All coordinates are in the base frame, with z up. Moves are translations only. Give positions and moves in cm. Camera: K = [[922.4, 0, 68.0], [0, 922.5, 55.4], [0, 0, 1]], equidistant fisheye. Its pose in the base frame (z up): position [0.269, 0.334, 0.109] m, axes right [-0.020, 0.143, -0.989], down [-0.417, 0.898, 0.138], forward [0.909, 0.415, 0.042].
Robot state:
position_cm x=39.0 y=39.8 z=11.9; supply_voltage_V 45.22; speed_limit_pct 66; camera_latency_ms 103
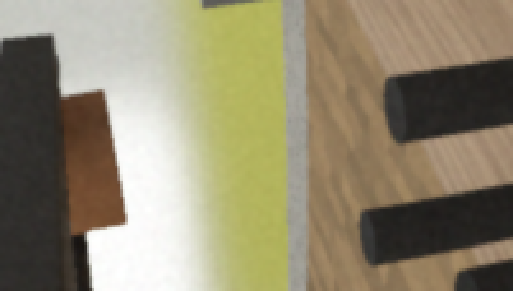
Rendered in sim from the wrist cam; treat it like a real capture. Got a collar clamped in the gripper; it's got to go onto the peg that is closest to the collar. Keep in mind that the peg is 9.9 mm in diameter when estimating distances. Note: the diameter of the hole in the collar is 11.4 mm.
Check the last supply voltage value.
45.22 V
